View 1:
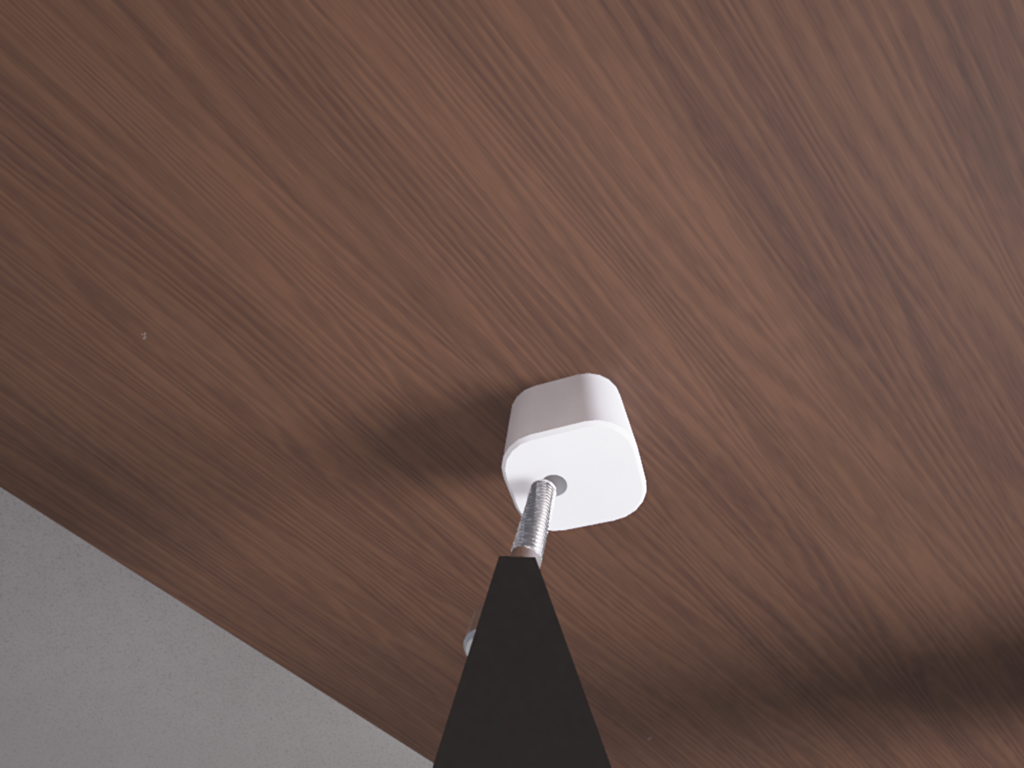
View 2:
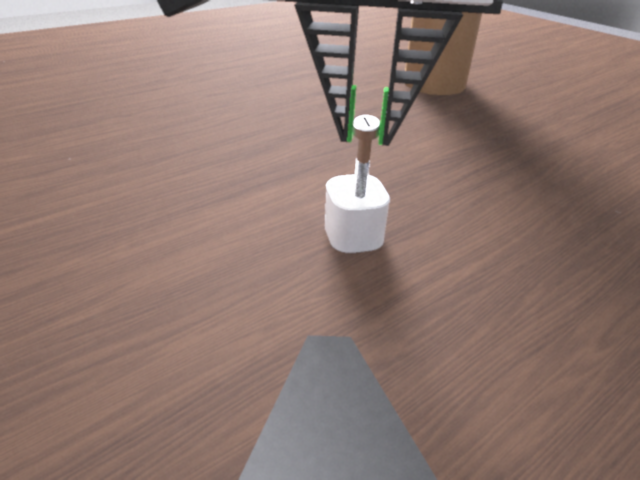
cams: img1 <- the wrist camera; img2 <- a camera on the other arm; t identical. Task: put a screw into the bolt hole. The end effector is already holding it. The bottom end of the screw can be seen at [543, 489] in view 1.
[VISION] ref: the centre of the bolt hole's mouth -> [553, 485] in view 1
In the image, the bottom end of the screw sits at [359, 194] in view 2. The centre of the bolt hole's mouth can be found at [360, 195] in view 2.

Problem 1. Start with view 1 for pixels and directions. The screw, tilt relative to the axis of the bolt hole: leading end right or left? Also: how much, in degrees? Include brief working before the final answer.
Leading end at [543, 489]
20 mm back along its center line: [531, 537]
If it were straight, that would be at [542, 538]
The difference has a component of 11.4 px left
At about 3.86 px/mm, that's 11.4 / 3.86 = 3.0 mm
Its back end leans asin(3.0 / 20) = 9° that way, so its leading end points right
Final answer: Right, 9 degrees
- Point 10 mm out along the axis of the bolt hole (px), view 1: [554, 507]
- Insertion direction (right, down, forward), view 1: [0.08, -0.42, 0.91]
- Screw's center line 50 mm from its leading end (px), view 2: [366, 126]
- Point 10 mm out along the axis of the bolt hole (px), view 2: [361, 181]
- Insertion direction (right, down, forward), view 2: [-0.03, 0.80, 0.60]
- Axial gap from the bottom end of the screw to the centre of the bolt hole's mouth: 2.5 mm
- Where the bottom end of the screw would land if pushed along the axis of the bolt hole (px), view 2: [359, 197]
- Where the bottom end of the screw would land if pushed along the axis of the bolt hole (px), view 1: [543, 484]
